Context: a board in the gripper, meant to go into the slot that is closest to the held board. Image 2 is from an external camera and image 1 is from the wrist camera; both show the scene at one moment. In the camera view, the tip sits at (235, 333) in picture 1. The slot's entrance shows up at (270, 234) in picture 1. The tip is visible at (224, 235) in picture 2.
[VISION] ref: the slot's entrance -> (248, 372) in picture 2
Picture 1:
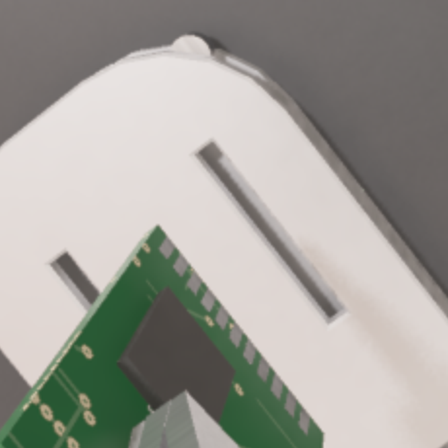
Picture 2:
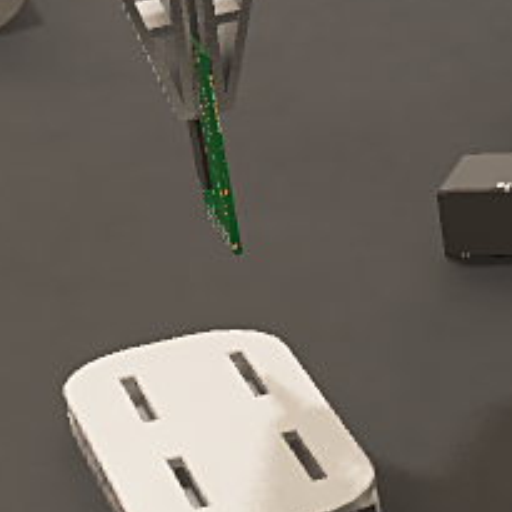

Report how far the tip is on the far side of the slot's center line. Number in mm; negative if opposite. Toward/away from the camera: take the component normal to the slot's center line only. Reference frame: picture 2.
0
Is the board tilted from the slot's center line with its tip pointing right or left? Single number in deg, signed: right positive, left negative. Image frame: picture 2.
0
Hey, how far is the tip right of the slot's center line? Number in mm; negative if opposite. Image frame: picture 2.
0
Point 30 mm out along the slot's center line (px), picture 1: (234, 336)
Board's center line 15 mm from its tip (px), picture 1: (207, 410)
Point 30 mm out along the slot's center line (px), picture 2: (224, 231)
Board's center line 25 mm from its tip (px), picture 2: (202, 113)
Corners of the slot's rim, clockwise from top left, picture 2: (227, 352), (241, 349), (270, 392), (256, 395)
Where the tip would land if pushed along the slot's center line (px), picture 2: (248, 372)
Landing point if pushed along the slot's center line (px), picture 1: (270, 234)
